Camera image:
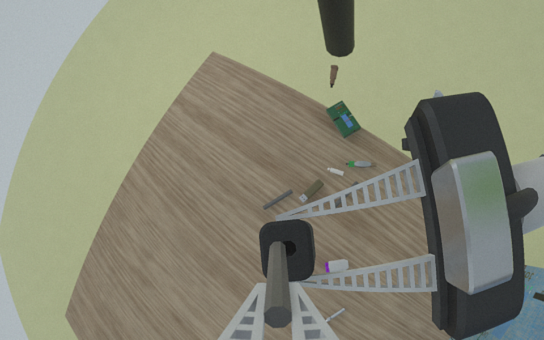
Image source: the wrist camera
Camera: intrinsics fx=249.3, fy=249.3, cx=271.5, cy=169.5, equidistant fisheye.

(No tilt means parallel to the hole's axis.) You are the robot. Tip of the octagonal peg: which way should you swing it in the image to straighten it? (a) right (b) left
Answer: a

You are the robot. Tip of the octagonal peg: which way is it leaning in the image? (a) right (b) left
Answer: b

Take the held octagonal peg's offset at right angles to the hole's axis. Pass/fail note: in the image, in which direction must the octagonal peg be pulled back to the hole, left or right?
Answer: Right

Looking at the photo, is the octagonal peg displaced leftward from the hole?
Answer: Yes

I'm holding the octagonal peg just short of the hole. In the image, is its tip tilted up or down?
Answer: Up
